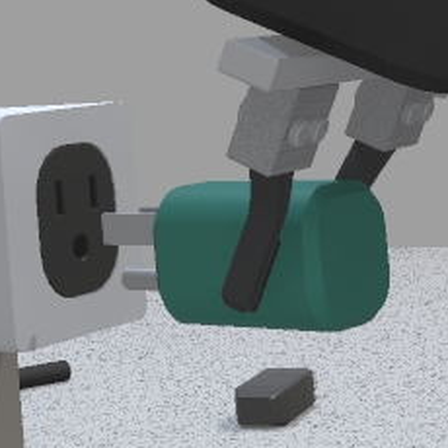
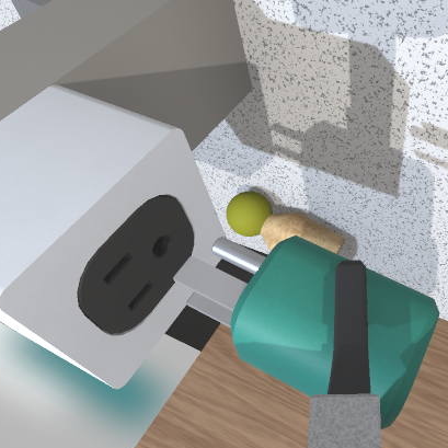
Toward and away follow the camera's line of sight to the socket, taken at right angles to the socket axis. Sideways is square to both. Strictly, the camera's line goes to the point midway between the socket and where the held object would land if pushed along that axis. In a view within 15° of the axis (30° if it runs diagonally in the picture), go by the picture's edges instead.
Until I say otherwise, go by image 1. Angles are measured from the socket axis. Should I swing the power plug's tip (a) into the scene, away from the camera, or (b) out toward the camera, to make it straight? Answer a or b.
b
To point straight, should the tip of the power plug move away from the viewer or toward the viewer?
toward
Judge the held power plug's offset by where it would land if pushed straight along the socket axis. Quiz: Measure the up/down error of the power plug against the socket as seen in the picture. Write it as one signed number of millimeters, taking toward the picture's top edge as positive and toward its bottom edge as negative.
-6.4 mm
